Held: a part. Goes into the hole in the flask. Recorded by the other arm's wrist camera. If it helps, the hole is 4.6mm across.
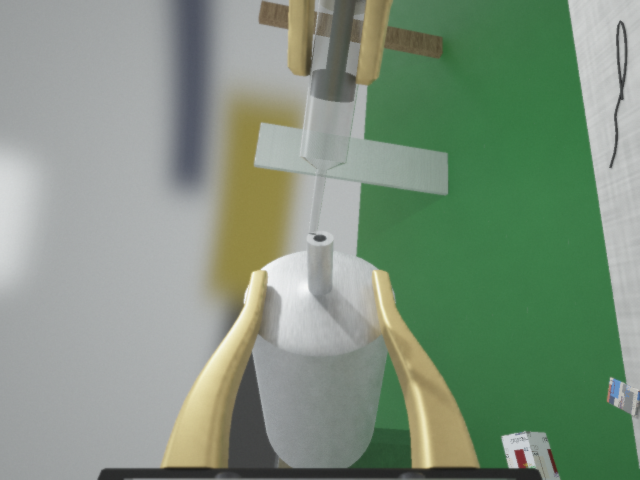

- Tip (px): x=312, y=233
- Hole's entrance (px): x=320, y=238
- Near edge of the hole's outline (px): x=320, y=242
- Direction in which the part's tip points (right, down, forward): [-0.14, 0.96, 0.23]
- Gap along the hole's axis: 2.6 mm
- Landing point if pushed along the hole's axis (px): x=312, y=240

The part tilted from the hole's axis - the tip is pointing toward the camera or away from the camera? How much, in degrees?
Toward, 21 degrees

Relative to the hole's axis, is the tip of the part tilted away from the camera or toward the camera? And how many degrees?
Toward, 21 degrees

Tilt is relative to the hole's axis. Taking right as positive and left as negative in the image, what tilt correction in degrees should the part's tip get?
8°

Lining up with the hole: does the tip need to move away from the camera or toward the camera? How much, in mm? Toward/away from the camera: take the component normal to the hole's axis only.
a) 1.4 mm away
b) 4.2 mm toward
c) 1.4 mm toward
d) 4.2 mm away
a

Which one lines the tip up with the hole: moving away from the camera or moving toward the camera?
Away
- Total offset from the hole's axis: 2.8 mm
